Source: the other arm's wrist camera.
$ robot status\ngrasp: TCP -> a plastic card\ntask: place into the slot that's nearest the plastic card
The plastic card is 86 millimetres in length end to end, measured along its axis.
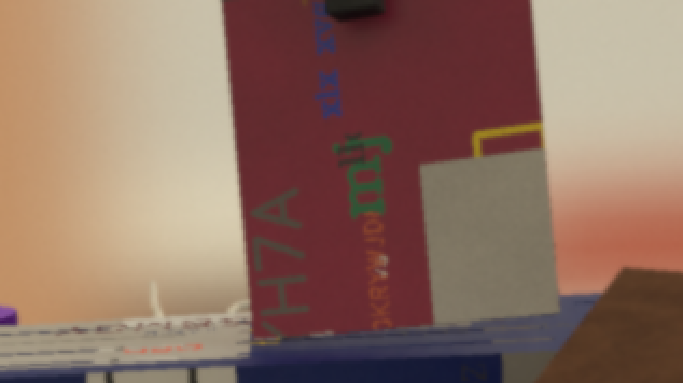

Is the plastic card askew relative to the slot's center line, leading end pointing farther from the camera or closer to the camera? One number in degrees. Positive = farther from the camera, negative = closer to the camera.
-9

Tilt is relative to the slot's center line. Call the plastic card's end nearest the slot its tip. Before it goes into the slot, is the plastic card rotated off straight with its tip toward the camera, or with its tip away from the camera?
It's rotated with its tip toward the camera.

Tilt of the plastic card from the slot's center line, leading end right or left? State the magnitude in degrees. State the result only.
right, 3 degrees

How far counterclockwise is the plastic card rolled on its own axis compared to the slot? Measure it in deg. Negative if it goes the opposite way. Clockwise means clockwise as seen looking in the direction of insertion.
-15

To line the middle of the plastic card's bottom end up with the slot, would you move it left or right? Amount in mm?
left, 2 mm

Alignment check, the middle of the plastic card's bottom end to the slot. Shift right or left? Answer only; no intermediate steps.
left

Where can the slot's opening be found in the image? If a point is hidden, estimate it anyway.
[391, 346]

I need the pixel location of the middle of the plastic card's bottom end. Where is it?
[400, 328]

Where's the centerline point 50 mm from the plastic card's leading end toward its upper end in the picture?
[374, 51]

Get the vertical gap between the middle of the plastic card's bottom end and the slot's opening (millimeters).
3 mm

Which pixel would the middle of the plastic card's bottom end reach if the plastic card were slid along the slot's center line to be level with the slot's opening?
[401, 344]

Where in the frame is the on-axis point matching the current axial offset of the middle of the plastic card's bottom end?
[390, 330]
